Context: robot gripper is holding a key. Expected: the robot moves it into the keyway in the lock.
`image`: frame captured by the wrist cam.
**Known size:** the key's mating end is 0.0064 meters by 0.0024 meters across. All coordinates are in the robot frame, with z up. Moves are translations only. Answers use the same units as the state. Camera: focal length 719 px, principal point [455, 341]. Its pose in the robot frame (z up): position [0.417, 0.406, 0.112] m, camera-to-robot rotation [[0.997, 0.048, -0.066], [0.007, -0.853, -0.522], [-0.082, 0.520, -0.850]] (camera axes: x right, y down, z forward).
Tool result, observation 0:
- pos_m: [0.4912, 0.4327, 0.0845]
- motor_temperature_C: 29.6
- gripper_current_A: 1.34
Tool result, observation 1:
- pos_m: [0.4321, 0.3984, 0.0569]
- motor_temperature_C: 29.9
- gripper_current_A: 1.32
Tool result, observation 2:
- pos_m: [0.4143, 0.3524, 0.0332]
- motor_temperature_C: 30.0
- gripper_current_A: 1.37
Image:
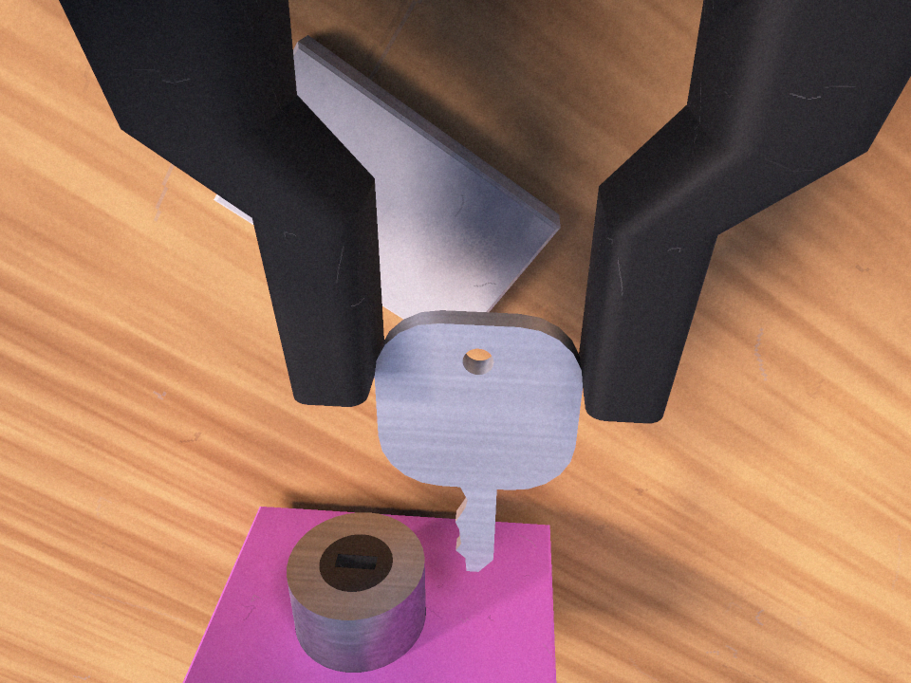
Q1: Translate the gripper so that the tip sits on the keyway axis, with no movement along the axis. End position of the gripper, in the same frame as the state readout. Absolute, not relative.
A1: [0.3944, 0.3524, 0.0297]
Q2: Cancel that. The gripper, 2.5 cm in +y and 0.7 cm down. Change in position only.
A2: [0.0000, 0.0250, -0.0070]
